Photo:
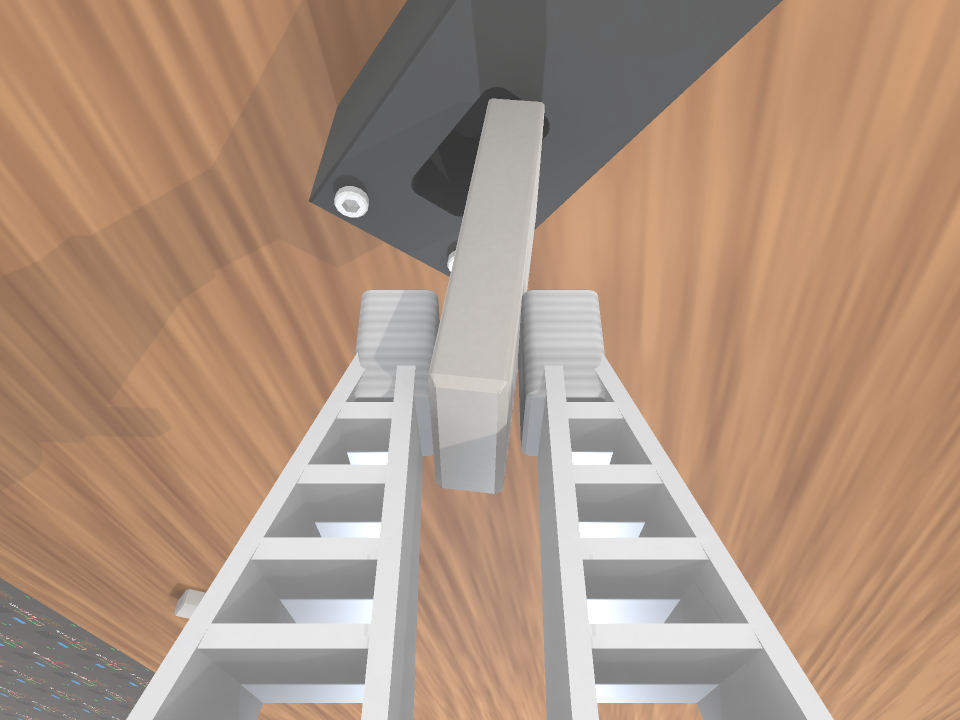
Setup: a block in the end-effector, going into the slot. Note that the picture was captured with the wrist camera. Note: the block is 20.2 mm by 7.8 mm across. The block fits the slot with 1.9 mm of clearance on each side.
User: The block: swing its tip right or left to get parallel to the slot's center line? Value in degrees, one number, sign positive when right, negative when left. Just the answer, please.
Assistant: -4

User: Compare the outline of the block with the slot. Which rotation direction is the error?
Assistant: Counterclockwise

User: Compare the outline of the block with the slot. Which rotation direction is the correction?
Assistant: Clockwise

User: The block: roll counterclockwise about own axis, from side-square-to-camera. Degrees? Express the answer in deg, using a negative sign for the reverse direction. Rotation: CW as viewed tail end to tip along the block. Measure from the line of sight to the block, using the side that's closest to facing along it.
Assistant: 6

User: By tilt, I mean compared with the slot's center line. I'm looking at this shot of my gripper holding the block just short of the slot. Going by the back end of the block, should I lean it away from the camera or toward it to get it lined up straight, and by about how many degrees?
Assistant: Away from the camera, 3°

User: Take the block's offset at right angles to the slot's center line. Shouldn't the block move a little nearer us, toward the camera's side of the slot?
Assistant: No

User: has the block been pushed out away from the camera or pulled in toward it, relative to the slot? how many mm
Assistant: pulled in toward the camera, 2.9 mm

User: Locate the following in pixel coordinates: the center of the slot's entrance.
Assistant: (477, 157)

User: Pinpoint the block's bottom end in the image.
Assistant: (514, 159)

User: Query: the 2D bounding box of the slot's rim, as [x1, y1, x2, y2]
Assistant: [404, 80, 557, 221]

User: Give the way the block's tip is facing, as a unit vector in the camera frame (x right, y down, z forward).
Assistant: [0.12, -0.75, 0.65]

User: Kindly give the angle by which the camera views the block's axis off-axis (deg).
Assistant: 35

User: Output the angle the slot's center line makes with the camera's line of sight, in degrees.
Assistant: 37

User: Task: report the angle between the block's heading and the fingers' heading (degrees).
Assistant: 9

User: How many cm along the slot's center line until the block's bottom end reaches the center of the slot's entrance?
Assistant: 0.36 cm

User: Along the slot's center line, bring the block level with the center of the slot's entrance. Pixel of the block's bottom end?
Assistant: (515, 144)
